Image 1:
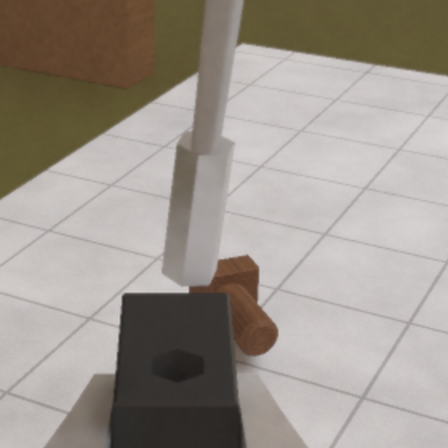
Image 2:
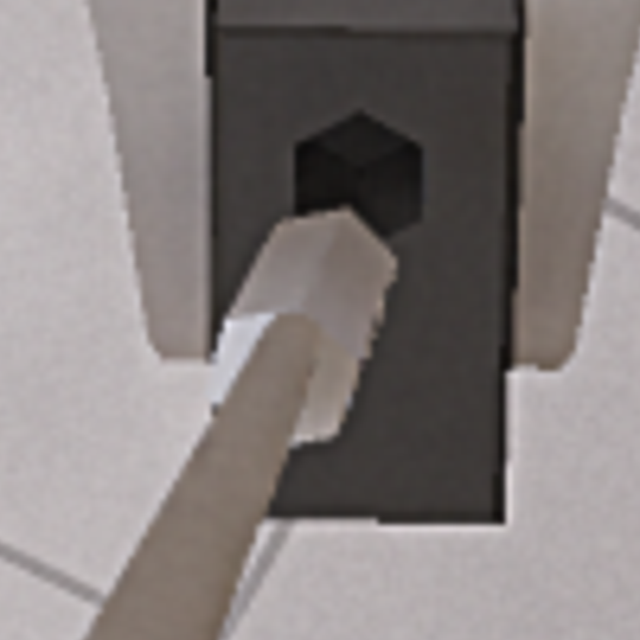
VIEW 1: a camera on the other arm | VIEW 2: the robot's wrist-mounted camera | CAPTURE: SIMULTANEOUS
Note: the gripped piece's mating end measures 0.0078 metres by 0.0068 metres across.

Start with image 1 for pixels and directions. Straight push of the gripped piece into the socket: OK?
Not yet. Tilt the gripped piece's tail end 6° left and 3° away from the camera, pivoting on its tip. Turn it 15° counterclockwise, as seen from its tail end. Move the gripped piece 1 mm left and 1 mm towards the camera. Then slide it straight in.
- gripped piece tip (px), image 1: [188, 273]
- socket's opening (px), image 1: [177, 365]
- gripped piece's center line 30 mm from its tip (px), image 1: [216, 67]
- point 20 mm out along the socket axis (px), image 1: [177, 239]
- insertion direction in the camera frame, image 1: [0.00, 0.90, 0.44]
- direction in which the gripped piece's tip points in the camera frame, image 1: [-0.11, 0.87, 0.48]
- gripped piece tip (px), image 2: [328, 273]
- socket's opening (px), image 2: [359, 182]
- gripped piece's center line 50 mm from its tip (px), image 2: [187, 580]
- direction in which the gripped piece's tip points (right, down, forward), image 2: [0.18, -0.20, 0.96]
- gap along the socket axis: 15 mm
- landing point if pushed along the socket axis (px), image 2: [332, 192]
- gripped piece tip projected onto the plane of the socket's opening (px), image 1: [188, 362]

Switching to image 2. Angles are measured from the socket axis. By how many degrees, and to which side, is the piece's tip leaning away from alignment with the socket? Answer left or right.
6 degrees, right

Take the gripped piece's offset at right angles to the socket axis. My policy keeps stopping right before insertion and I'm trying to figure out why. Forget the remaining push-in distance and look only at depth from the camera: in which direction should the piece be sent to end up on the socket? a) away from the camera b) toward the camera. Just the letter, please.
b
